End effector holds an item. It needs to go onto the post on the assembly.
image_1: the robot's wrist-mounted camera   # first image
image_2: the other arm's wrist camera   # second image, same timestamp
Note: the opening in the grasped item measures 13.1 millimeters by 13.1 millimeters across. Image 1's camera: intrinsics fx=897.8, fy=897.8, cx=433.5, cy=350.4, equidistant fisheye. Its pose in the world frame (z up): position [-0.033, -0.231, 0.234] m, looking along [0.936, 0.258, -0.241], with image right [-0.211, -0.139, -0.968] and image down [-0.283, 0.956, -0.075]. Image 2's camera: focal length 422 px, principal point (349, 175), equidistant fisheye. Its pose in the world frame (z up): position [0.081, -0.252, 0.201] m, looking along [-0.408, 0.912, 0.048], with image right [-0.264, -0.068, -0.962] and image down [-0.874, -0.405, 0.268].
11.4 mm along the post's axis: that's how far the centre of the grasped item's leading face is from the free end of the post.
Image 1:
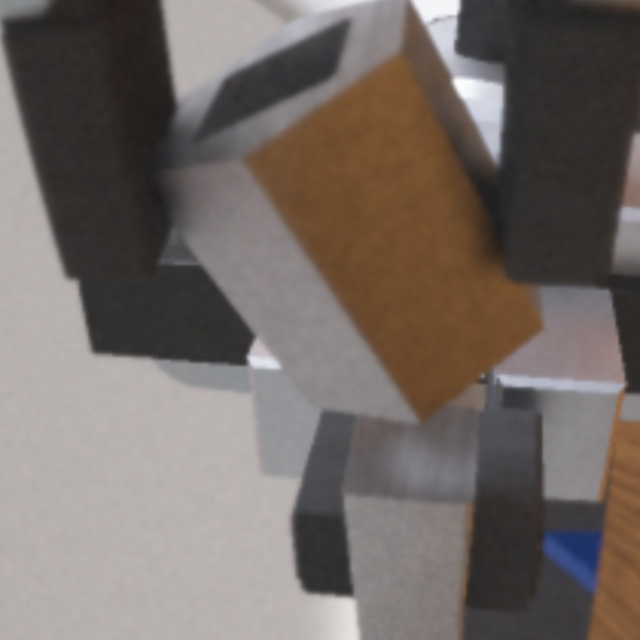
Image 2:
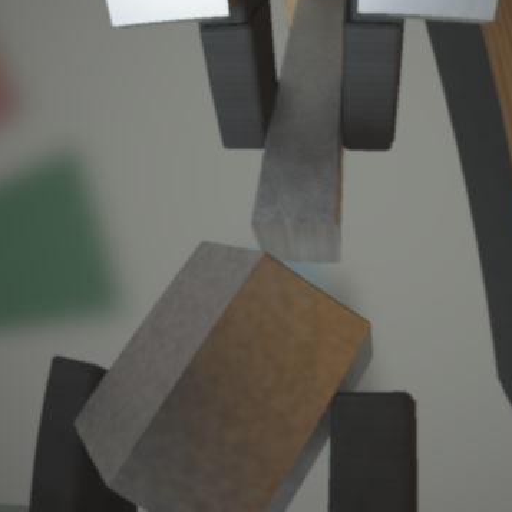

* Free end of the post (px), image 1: (413, 449)
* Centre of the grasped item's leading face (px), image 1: (425, 323)
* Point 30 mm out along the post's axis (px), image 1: (414, 197)
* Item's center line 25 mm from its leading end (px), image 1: (294, 110)
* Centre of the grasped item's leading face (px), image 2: (290, 301)
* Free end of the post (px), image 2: (298, 244)
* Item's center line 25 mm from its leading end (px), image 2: (185, 467)
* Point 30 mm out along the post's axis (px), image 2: (283, 448)
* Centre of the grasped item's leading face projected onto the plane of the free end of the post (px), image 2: (297, 224)
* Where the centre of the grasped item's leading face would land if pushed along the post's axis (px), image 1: (424, 405)
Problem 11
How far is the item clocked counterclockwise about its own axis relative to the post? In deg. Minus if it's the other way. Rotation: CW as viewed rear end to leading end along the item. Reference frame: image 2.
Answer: 5
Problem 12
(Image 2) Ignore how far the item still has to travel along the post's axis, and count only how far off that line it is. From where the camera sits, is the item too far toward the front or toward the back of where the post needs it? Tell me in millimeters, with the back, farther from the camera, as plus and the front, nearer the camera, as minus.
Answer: -6.1 mm
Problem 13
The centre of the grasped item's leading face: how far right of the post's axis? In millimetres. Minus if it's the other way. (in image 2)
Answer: -0.4
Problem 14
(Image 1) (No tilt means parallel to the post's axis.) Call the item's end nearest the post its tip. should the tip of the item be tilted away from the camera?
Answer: yes
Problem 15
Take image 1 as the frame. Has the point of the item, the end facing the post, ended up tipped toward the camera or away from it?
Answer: Toward the camera
